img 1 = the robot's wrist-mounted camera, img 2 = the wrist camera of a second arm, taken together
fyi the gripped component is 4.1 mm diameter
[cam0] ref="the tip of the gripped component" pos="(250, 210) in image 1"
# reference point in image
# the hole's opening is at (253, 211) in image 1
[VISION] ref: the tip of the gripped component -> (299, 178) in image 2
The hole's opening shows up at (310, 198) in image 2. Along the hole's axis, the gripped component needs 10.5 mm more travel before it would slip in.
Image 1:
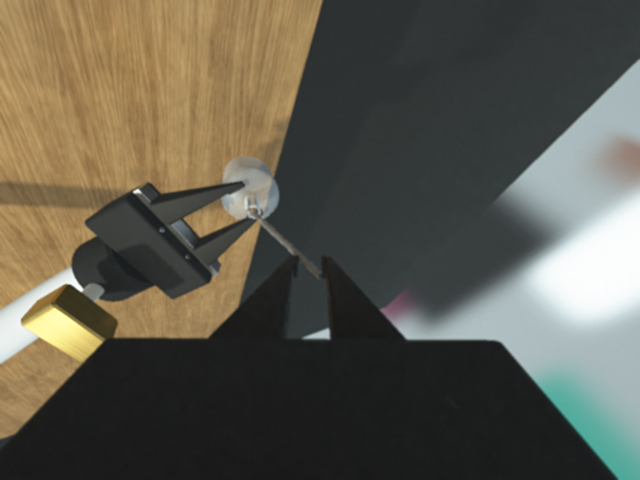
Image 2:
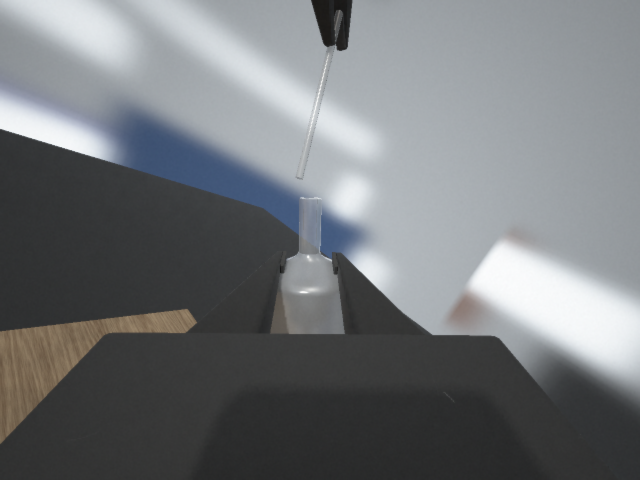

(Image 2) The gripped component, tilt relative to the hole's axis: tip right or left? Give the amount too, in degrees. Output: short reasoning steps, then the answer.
Tip at (299, 178)
50 mm back along its center line: (320, 91)
If it were straight, that would be at (300, 76)
The difference has a component of 20.4 px right
At about 1.89 px/mm, that's 20.4 / 1.89 = 10.8 mm
Its back end leans asin(10.8 / 50) = 12° that way, so its tip points left
=> Left, 12 degrees
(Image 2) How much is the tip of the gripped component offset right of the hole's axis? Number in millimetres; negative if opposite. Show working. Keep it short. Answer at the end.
Tip at (299, 178), hole at (310, 198)
Gap along the axis ≈ 10.5 mm
Pushed straight in, it lands at (298, 197)
Its miss has a component of 11.7 px left
Scale that way ≈ 1.8 px/mm
Offset = 11.7 / 1.8 = 6.5 mm
=> -6.5
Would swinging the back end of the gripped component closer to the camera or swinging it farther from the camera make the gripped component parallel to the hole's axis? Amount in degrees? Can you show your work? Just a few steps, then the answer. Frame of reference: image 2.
If it were straight, the gripped component would be seen about 90° from end-on
It's seen about 104° from end-on
Its back end leans 104 - 90 = 14° farther from the camera, so its tip points closer to the camera
=> Closer, 14 degrees
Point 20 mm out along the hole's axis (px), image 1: (255, 221)
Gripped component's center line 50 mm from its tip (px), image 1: (280, 237)
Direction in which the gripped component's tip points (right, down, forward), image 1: [-0.58, -0.44, 0.68]
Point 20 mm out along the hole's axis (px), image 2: (311, 160)
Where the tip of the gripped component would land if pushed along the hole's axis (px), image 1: (249, 205)
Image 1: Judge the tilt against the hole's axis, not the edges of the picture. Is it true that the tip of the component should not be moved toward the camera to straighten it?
Yes
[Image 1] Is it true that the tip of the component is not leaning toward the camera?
No
